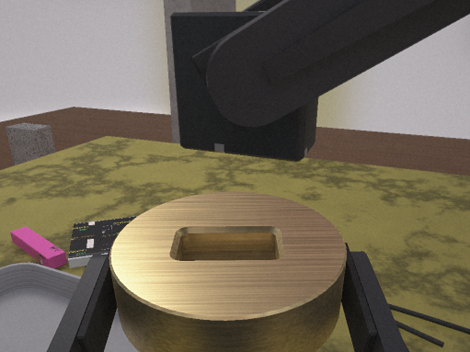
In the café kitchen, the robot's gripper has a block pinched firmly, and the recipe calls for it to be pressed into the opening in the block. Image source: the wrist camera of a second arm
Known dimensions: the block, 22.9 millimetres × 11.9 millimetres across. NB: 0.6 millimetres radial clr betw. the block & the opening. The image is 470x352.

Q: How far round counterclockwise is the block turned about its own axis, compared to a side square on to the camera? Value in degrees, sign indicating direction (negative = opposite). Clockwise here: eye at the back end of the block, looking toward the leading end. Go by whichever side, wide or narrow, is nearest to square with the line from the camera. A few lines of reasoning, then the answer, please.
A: Across its leading end, its midline runs from (195, 139) to (306, 152)
Square to the camera, that would run from (189, 145) to (307, 145)
So it's rolled about 20° clockwise
Final answer: -20
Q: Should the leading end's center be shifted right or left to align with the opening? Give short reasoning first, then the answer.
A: Leading end at (248, 145), opening at (227, 242)
Gap along the axis ≈ 28.2 mm
Pushed straight in, it lands at (248, 271)
Its miss has a component of 20.0 px right
Scale that way ≈ 4.37 px/mm
Offset = 20.0 / 4.37 = 4.6 mm
Final answer: left
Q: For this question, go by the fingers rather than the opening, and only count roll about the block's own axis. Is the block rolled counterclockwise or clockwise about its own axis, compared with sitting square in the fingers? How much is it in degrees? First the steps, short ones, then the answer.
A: Across its leading end, its midline runs from (195, 139) to (306, 152)
Square in the fingers, that would run from (188, 148) to (306, 143)
So it's rolled about 28° clockwise
Final answer: 28° clockwise
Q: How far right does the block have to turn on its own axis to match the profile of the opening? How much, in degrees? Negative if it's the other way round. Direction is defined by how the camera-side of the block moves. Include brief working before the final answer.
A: Across its leading end, its midline runs from (195, 139) to (306, 152)
Matched to the opening, that would run from (188, 146) to (307, 145)
So it's rolled about 21° left
Final answer: 21
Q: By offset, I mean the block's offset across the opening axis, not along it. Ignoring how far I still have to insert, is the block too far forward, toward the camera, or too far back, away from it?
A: It's too far forward.
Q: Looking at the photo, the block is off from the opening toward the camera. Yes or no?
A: Yes
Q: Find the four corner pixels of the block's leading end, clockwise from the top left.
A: (181, 148), (207, 132), (313, 143), (299, 162)
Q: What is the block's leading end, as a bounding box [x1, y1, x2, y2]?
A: [181, 132, 313, 162]
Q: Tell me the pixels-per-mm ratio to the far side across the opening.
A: 2.2
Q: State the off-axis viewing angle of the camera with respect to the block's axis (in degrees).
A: 72
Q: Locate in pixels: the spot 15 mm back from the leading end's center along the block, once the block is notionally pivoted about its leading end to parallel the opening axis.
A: (248, 60)
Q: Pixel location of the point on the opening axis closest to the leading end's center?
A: (224, 128)
